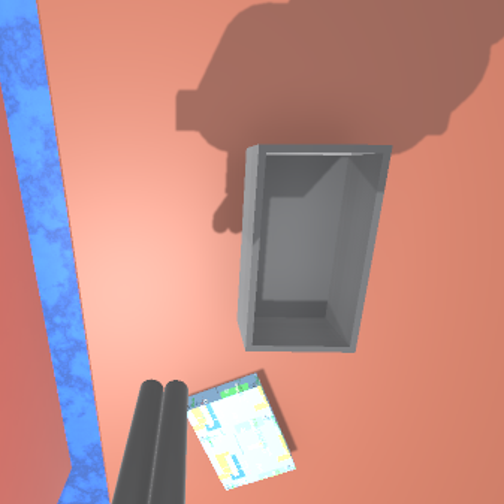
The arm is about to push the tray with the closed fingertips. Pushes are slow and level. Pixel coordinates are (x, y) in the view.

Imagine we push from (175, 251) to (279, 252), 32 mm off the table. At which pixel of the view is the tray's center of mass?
(297, 247)

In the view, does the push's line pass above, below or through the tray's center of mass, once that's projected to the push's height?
Through it

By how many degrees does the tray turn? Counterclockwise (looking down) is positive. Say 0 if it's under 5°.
0
